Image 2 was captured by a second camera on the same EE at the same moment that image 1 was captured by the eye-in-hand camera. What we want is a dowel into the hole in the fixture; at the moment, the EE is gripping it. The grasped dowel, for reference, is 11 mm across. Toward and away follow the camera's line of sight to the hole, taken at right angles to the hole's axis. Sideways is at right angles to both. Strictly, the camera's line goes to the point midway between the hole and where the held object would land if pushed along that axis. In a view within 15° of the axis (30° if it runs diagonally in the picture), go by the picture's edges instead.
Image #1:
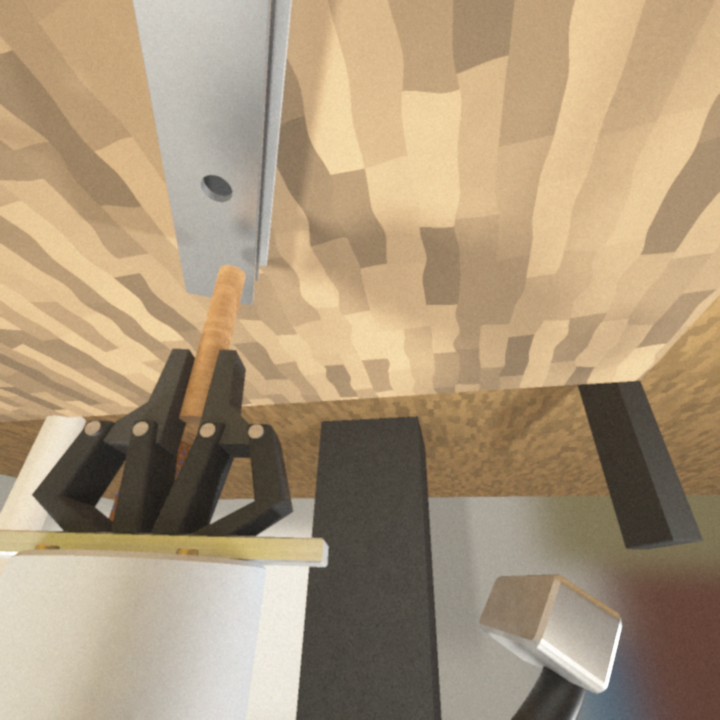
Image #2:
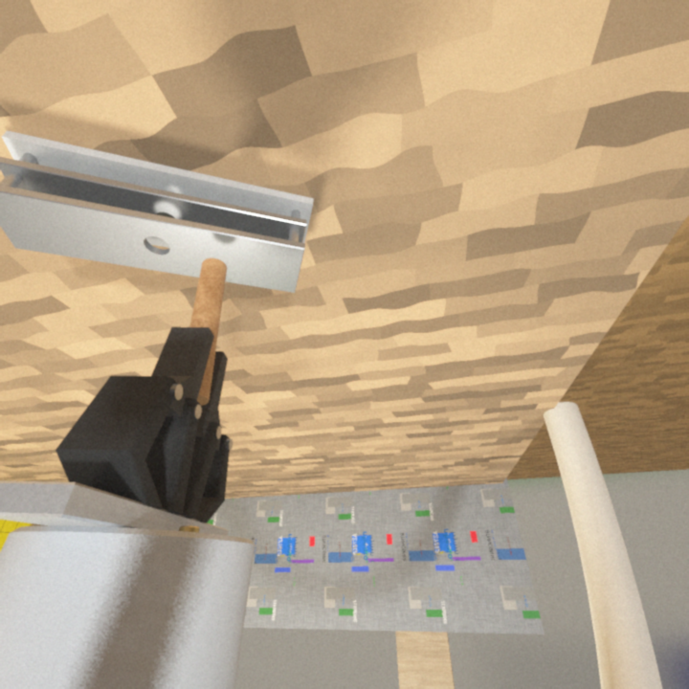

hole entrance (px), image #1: (216, 189)
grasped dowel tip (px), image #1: (232, 273)
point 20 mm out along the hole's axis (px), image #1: (204, 224)
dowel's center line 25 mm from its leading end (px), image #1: (220, 322)
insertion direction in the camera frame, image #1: [0.03, -0.86, 0.50]
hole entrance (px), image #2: (156, 245)
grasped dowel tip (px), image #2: (214, 266)
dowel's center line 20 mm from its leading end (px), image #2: (208, 301)
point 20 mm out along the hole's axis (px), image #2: (145, 276)
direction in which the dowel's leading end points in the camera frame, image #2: [-0.07, -0.85, 0.52]
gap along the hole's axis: 14.5 mm
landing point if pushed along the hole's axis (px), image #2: (220, 244)
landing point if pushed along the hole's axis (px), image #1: (238, 249)
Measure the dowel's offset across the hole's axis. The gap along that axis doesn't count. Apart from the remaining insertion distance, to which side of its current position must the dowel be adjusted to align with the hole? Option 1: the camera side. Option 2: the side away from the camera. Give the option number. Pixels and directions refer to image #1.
1
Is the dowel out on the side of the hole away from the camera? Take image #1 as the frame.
Yes
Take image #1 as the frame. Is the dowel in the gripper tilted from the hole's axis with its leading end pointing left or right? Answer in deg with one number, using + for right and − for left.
-1
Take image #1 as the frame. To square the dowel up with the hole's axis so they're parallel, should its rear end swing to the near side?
yes
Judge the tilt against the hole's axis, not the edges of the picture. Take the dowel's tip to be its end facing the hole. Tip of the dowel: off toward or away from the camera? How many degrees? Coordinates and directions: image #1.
Toward, 3°
